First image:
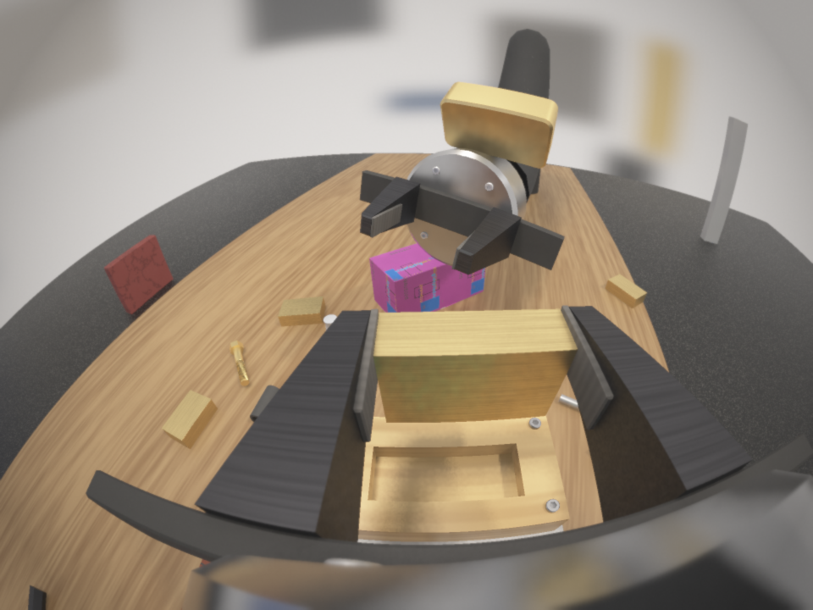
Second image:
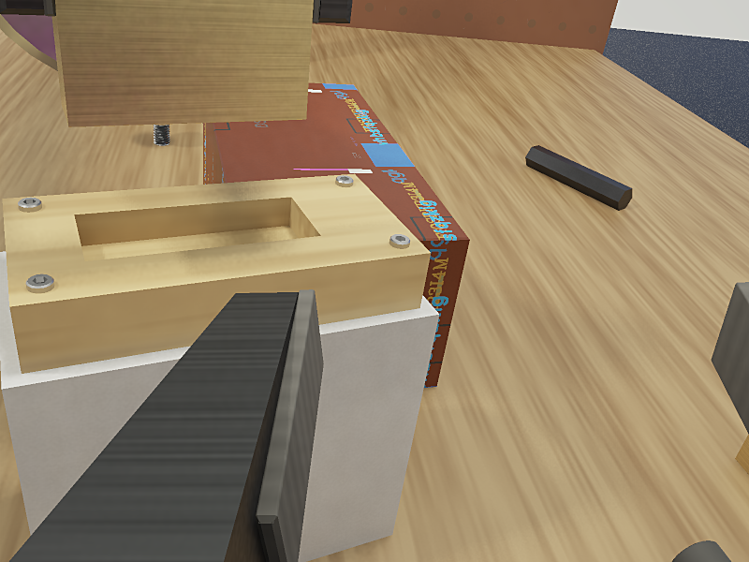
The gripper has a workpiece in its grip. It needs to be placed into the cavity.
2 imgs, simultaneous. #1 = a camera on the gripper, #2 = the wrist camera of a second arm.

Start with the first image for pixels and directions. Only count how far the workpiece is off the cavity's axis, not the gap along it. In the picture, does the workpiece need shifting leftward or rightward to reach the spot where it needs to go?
It needs shifting leftward.
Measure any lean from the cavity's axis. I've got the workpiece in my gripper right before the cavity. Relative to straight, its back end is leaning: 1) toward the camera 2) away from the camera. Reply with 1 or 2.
1
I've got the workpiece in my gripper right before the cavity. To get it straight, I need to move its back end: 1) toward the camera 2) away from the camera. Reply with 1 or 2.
2
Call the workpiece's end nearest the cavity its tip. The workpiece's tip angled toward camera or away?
away
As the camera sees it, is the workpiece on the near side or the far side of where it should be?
the far side
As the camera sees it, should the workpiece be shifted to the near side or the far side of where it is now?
the near side
